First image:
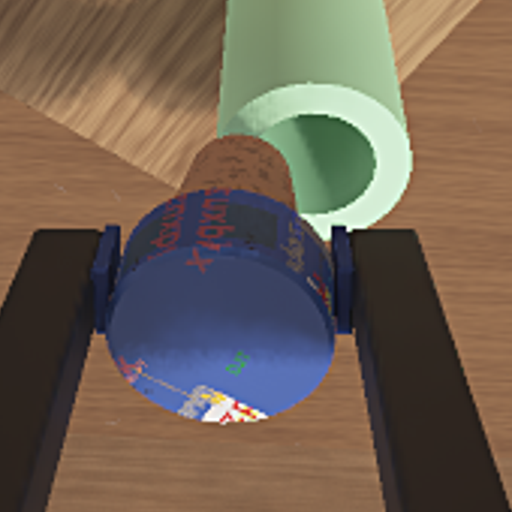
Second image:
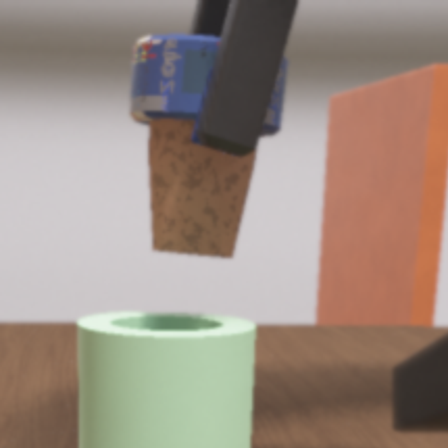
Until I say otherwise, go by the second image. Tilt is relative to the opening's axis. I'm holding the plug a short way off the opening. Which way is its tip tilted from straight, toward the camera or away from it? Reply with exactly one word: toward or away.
toward
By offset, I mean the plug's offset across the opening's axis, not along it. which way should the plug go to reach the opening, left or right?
left
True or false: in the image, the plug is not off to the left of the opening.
True
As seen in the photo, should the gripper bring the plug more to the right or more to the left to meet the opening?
It should bring it more to the left.
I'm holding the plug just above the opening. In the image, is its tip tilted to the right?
No
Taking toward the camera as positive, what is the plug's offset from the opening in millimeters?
-14.9 mm
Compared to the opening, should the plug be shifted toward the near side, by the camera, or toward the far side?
Toward the near side, 14.9 mm.
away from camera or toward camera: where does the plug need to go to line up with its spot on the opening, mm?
toward camera, 14.9 mm
